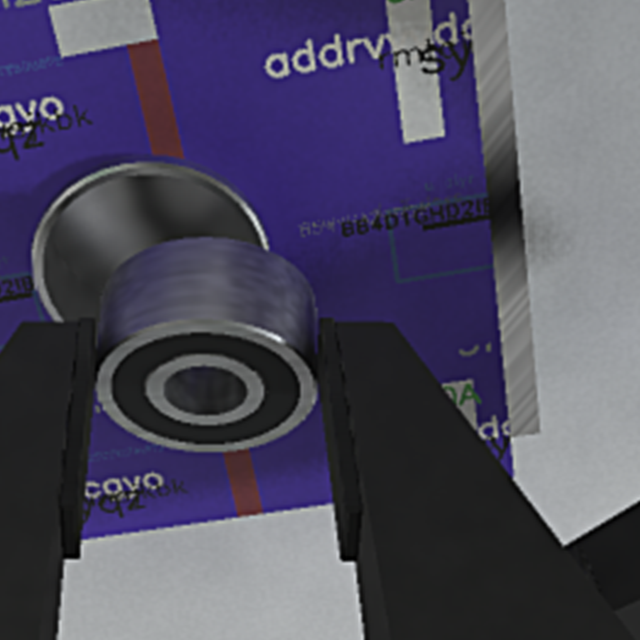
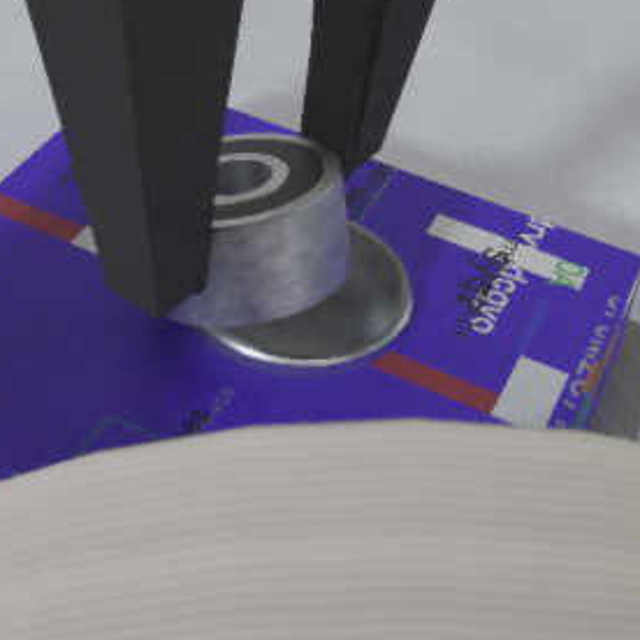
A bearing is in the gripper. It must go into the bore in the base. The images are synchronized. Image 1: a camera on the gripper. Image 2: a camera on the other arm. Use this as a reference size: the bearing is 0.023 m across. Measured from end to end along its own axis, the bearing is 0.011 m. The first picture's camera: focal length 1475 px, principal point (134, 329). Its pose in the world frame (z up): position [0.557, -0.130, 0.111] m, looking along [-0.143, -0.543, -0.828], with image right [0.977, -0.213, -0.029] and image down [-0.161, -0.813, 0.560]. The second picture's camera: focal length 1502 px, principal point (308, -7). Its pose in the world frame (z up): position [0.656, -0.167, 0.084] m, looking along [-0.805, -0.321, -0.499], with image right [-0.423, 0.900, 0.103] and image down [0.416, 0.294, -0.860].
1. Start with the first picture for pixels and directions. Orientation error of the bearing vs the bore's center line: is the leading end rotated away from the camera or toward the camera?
Toward
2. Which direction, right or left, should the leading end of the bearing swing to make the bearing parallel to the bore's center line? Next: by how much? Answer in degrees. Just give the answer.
2° left
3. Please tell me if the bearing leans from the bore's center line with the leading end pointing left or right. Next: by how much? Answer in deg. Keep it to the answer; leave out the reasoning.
2° right
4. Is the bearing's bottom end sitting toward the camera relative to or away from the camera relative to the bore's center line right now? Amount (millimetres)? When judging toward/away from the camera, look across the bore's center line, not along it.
3 mm away
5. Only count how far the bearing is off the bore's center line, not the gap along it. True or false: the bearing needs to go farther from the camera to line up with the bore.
False
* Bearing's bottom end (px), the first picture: (208, 309)
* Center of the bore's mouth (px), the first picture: (150, 270)
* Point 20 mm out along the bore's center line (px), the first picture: (145, 378)
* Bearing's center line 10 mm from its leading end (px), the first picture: (205, 384)
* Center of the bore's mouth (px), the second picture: (297, 278)
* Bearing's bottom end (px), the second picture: (245, 269)
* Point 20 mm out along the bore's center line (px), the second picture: (316, 130)
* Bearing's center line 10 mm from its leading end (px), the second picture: (232, 185)
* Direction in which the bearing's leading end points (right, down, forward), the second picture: [0.12, 0.94, 0.31]
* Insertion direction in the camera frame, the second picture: [-0.10, 0.86, 0.50]
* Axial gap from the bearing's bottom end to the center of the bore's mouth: 4 mm
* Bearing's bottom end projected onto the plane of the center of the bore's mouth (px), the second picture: (242, 295)
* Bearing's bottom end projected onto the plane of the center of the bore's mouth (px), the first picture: (207, 290)
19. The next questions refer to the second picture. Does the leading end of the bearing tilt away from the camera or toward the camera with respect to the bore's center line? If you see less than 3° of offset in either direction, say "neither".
Toward
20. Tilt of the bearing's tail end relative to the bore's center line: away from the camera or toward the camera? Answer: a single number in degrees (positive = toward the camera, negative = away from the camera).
-11
